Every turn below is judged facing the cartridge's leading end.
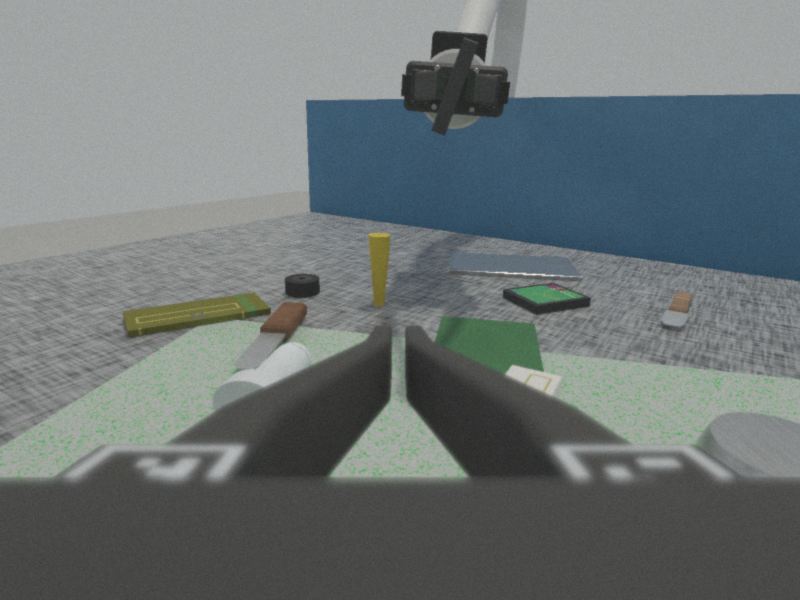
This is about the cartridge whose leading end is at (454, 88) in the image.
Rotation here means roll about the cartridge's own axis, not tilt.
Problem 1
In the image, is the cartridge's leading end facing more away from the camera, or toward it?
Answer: toward
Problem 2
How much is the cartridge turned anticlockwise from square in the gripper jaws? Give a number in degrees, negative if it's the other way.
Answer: -15
